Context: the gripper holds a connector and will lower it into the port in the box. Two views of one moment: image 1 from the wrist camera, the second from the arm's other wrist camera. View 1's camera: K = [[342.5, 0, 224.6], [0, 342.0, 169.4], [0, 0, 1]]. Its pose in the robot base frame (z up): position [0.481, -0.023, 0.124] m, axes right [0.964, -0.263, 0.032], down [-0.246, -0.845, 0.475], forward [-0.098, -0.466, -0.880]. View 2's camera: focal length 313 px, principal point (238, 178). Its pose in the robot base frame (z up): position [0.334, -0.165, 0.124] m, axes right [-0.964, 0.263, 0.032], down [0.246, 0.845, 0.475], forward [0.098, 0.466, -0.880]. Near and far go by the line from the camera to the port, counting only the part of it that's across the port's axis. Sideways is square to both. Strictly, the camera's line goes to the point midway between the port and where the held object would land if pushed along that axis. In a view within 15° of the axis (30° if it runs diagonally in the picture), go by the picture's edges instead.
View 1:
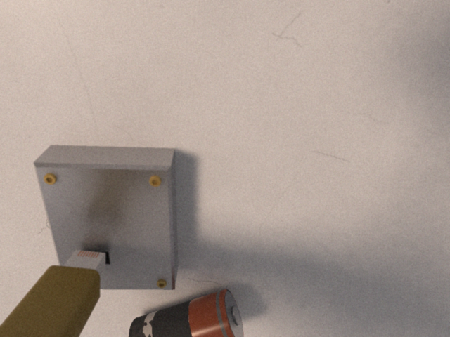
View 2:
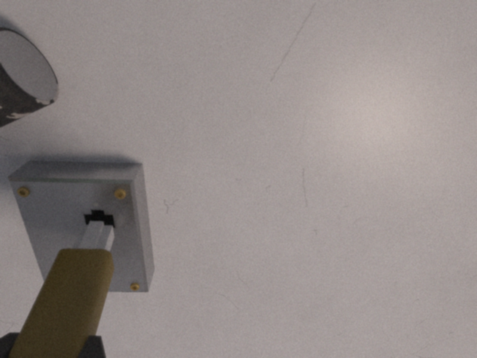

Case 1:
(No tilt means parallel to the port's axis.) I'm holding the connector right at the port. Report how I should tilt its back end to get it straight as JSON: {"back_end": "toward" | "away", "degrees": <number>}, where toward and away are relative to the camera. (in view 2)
{"back_end": "toward", "degrees": 6}

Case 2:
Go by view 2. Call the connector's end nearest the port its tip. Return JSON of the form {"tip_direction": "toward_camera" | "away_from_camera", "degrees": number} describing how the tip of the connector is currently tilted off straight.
{"tip_direction": "toward_camera", "degrees": 6}

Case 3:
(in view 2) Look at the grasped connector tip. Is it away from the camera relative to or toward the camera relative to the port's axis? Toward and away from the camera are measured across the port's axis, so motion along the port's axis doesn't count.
away

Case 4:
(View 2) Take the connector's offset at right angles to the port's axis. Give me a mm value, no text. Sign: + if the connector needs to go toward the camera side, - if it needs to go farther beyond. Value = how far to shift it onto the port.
2.1

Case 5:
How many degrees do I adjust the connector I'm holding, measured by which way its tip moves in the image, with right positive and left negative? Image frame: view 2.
7°

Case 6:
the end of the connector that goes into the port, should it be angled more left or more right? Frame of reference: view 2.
right

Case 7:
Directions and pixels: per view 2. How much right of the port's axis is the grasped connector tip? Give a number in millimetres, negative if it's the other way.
1.6

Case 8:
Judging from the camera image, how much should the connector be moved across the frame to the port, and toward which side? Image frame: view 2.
1.6 mm toward the left
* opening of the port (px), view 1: (94, 258)
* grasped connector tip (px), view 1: (90, 258)
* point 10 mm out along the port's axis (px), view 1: (86, 276)
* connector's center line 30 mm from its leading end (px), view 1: (54, 312)
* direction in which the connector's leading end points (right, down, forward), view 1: [0.01, -0.33, 0.94]
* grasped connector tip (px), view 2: (98, 230)
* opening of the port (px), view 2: (99, 221)
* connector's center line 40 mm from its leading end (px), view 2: (63, 325)
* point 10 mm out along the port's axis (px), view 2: (90, 236)
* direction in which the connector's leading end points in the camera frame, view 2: [-0.08, -0.60, 0.79]
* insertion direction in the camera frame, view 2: [-0.03, -0.47, 0.88]
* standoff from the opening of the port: 2.9 mm
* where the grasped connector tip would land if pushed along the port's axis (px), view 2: (101, 226)
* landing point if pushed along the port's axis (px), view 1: (93, 253)

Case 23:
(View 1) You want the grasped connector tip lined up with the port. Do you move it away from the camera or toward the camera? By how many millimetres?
away, 2.3 mm

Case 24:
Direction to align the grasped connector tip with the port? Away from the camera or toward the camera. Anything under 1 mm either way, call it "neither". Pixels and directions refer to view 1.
away
